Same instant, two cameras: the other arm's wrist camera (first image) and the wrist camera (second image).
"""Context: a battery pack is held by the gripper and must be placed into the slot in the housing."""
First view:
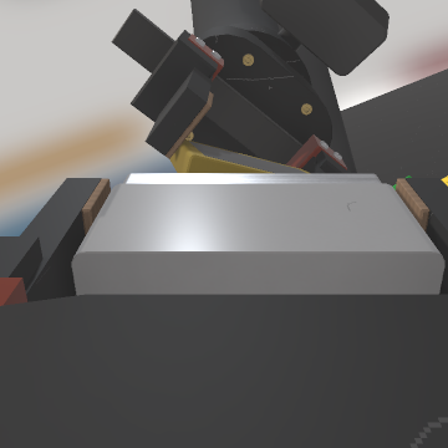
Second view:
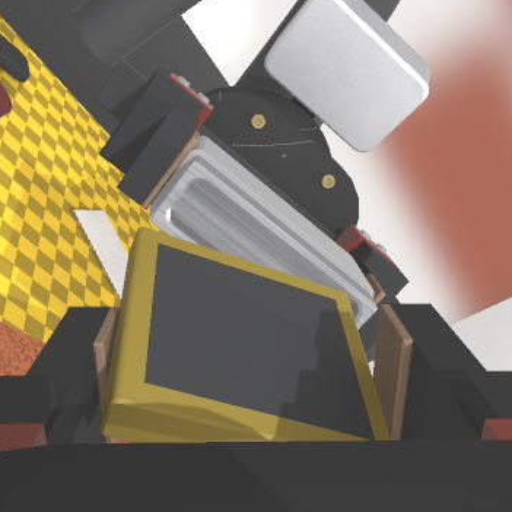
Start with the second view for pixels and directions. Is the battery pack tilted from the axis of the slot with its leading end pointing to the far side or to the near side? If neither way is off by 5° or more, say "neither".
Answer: Near side
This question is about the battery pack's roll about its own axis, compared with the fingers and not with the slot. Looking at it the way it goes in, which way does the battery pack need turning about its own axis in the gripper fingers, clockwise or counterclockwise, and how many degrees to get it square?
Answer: 23° counterclockwise
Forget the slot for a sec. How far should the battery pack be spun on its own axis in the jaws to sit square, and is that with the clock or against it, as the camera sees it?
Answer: 23 degrees against the clock
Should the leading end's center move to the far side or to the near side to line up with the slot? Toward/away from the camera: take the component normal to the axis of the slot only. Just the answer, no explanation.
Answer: Far side
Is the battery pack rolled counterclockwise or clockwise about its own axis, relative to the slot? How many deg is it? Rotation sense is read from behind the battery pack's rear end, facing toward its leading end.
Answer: 17° counterclockwise
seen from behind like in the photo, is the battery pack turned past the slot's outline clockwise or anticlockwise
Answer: anticlockwise
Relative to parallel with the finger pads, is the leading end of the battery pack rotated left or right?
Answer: Left
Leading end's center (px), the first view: (275, 191)
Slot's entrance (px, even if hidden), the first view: (251, 208)
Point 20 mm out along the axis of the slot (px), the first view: (249, 178)
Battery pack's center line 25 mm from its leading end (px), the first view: (254, 176)
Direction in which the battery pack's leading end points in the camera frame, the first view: [0.20, 0.23, -0.95]
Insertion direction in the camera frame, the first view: [0.00, 0.43, -0.90]
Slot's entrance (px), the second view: (267, 265)
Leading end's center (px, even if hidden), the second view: (241, 275)
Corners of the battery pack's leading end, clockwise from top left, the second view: (140, 226), (345, 293), (329, 318), (130, 256)
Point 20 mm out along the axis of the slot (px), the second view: (273, 293)
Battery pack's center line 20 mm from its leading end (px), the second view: (246, 331)
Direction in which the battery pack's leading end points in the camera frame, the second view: [-0.04, -0.65, 0.76]
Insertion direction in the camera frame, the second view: [0.00, -0.41, 0.91]
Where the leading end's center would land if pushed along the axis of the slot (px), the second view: (240, 255)
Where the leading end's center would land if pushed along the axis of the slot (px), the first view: (279, 216)
